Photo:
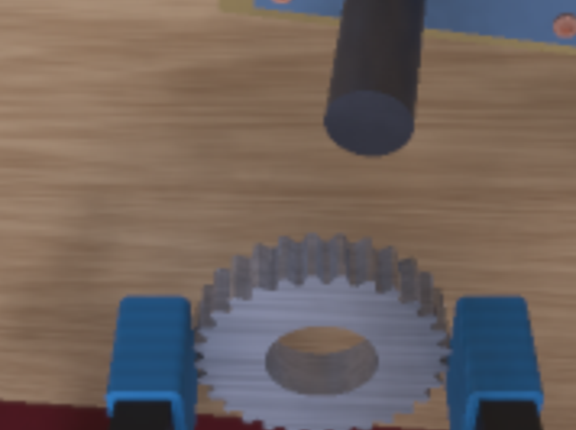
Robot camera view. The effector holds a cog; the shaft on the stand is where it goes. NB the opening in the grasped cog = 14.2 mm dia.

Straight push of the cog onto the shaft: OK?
Not yet. Tilt the cog's rear end 7.2 degrees left and 4.3 degrees to the far side, pivoting on its leading end. Move the cog 0.003 m right and 0.003 m to the far side. Then guide it straight on.
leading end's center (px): (320,319)
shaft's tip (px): (368,124)
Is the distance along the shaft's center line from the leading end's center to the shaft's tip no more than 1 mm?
no
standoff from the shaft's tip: 0.040 m
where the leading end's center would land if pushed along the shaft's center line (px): (352,105)
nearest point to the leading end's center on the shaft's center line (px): (340,337)
